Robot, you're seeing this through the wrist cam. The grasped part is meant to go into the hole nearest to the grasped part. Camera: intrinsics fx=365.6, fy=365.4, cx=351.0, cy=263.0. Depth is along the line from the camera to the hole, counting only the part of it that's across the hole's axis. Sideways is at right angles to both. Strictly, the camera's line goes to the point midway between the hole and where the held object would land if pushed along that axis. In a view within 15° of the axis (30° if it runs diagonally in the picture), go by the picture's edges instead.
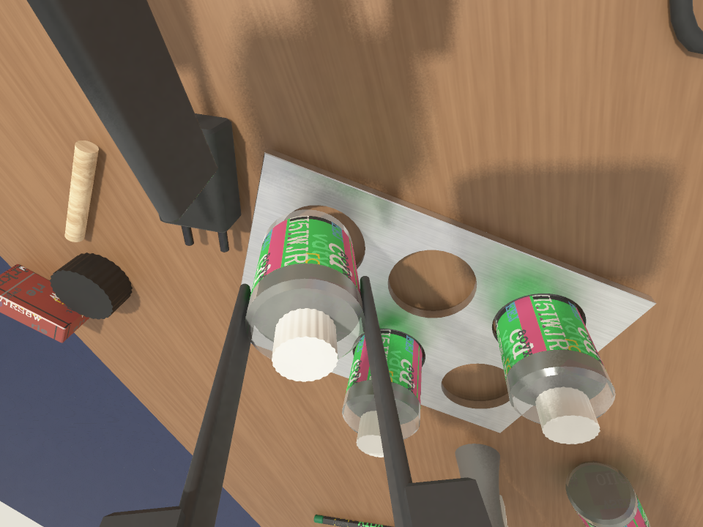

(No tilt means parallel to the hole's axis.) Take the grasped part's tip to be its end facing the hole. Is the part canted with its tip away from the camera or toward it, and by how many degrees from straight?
Tip away from the camera, 8°

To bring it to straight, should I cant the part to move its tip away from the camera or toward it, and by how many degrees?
Tip toward the camera, 8°

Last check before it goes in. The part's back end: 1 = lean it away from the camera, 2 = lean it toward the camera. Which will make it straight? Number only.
1

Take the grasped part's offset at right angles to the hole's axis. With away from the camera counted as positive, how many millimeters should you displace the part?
6 mm

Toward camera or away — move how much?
6 mm away from the camera.

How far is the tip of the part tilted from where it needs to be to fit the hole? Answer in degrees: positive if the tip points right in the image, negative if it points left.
-13°

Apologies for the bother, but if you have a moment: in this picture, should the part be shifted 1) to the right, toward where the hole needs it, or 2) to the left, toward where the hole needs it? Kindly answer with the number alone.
1
